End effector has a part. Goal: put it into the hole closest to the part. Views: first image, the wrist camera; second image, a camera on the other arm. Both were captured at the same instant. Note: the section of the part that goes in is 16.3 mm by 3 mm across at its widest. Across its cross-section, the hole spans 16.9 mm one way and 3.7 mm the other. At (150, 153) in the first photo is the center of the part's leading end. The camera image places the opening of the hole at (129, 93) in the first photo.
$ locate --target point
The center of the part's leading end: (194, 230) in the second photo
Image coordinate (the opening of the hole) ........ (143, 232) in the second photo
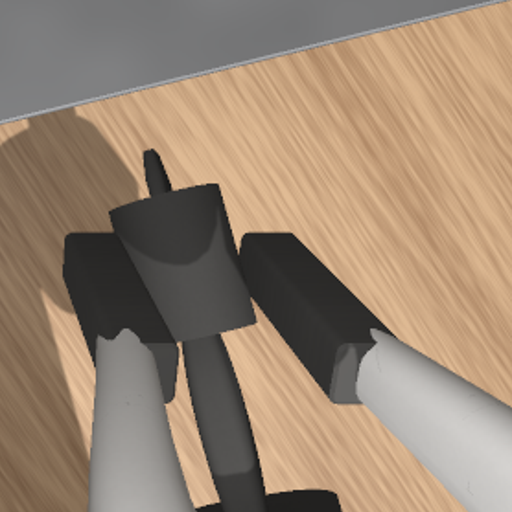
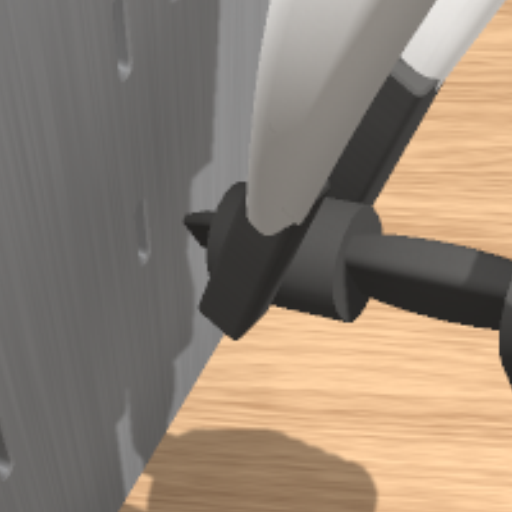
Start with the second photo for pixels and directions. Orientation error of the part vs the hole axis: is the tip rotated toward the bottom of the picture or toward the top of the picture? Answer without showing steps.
down
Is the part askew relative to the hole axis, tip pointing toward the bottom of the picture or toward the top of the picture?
down
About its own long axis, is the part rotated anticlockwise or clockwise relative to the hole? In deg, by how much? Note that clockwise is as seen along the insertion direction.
18 deg anticlockwise
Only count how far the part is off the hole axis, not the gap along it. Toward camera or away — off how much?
5.2 mm toward the camera.
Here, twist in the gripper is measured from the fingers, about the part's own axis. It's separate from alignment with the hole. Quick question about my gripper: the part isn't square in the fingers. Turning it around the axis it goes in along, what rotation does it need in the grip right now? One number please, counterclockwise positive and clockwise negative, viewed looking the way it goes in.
-21°
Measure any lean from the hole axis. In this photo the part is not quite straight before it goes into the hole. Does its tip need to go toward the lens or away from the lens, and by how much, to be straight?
Toward the lens, 10°
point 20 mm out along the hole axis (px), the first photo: (153, 196)
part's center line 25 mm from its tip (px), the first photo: (187, 286)
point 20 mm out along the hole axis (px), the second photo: (235, 266)
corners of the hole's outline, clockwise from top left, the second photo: (144, 196), (150, 254), (141, 267), (135, 210)
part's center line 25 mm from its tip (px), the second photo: (314, 255)
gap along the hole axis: 11.6 mm
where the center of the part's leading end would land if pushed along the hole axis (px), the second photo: (140, 211)
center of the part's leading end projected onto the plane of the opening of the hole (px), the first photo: (136, 91)
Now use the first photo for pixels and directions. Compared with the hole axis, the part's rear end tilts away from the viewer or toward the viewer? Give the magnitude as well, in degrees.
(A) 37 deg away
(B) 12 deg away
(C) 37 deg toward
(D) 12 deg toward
D
